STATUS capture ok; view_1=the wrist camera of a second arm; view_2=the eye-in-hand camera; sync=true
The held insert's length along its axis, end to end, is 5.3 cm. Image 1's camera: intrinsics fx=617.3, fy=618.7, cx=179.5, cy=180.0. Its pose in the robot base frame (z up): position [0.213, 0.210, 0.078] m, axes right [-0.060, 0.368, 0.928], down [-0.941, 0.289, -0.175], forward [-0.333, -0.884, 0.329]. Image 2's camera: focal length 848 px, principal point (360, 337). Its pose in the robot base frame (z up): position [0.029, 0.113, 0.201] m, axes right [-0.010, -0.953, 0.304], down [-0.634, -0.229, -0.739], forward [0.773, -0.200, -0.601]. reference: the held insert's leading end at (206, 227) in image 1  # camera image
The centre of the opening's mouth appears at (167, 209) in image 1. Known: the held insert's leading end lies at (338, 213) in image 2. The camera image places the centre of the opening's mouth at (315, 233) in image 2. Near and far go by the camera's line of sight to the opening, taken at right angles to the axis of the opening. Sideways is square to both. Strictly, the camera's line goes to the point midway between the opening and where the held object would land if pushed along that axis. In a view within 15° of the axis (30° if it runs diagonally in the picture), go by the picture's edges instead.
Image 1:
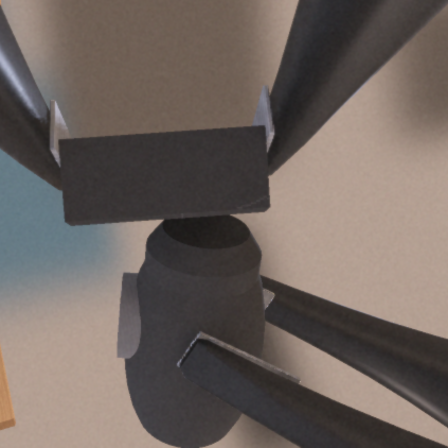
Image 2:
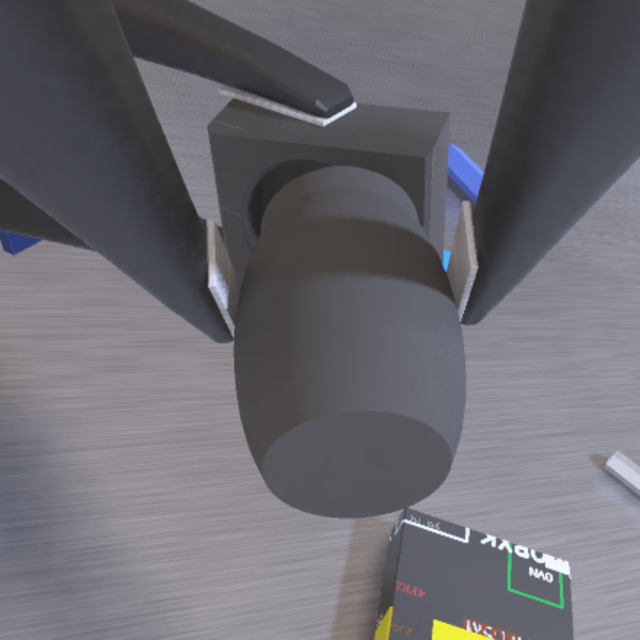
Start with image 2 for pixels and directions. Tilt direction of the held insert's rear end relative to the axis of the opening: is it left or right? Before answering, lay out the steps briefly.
Tip at (338, 213)
50 mm back along its center line: (356, 452)
If it were straight, that would be at (225, 409)
The difference has a component of 135.9 px right
At about 7.6 px/mm, that's 135.9 / 7.6 = 17.9 mm
Its rear end leans asin(17.9 / 50) = 21° that way, so its tip points left
Answer: Right
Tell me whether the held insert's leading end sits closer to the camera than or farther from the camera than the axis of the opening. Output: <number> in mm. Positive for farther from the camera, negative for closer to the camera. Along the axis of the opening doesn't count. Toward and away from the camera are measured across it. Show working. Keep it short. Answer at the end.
Image 2: tip at (338, 213), opening at (315, 233)
Image 1: tip at (206, 227), opening at (167, 209)
Let g be the gap along the axis, d the offset away from image 2's camera, and s the offset to the right in image 2
s ≈ 1.8 mm
In image 2 it looks -5.0 mm out along the axis: 0.61 g + 0.79 d - 0.01 s = -5.0
In image 1 it looks 4.7 mm out along the axis: 1.0 g + 0.05 d - 0.08 s = 4.7
Solving: g = 5.4 mm, d = -10.5 mm
Answer: -10.5
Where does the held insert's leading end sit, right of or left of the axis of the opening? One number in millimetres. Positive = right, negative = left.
+1.8
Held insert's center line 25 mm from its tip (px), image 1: (195, 320)
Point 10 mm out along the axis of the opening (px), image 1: (171, 255)
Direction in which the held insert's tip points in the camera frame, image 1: [0.09, -0.92, -0.37]
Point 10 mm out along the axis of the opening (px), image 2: (297, 262)
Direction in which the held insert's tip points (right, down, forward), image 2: [-0.06, -0.74, 0.67]
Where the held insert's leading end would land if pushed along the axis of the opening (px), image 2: (347, 197)
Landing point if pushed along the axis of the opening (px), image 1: (204, 204)
